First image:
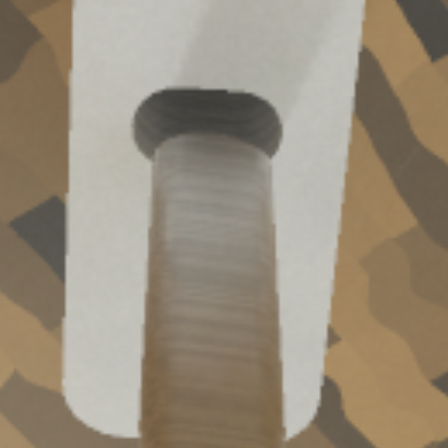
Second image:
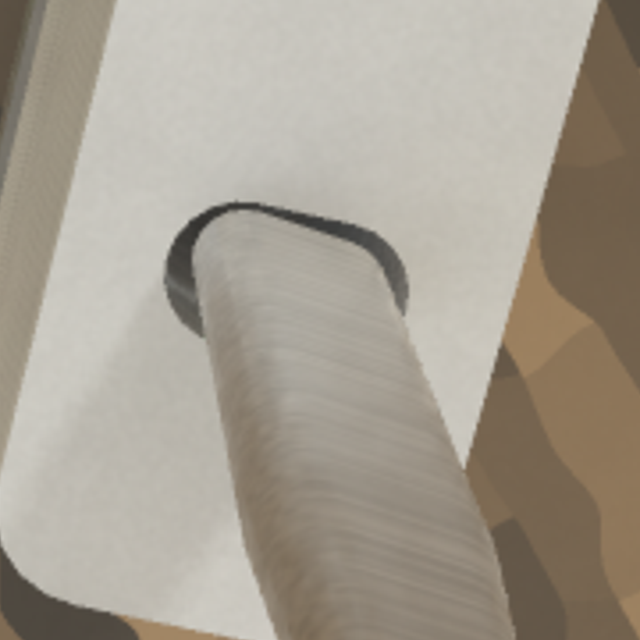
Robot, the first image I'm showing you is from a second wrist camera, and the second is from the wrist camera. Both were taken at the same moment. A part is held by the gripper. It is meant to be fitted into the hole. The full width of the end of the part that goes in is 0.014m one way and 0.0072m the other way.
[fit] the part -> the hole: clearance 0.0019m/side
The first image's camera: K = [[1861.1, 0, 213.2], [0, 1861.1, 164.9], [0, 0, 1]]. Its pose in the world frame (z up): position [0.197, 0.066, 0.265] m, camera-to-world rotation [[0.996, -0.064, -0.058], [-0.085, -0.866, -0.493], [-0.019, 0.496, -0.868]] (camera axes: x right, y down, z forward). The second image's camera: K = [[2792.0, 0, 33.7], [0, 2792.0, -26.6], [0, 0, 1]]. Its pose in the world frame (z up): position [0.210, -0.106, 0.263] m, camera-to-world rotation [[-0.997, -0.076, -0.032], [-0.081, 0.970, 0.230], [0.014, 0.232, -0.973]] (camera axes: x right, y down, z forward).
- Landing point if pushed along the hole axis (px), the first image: (212, 146)
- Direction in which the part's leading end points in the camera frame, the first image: [0.00, -0.52, 0.85]
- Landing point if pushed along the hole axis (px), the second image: (283, 255)
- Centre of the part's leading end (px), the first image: (212, 148)
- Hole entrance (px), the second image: (286, 284)
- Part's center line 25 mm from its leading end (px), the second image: (319, 376)
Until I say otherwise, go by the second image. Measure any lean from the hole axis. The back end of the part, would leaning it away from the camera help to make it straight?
Yes
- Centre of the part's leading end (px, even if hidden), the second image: (284, 257)
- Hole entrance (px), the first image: (207, 130)
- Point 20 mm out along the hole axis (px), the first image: (203, 218)
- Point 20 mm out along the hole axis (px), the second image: (317, 389)
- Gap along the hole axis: 0.5 mm
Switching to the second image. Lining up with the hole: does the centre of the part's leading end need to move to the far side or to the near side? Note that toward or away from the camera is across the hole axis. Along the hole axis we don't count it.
Far side
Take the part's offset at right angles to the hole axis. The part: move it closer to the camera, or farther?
Farther
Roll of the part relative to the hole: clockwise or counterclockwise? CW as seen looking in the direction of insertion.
Clockwise
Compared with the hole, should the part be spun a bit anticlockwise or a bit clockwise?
anticlockwise
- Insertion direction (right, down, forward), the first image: [0.02, -0.50, 0.87]
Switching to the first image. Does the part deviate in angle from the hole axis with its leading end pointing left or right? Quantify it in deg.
1° left
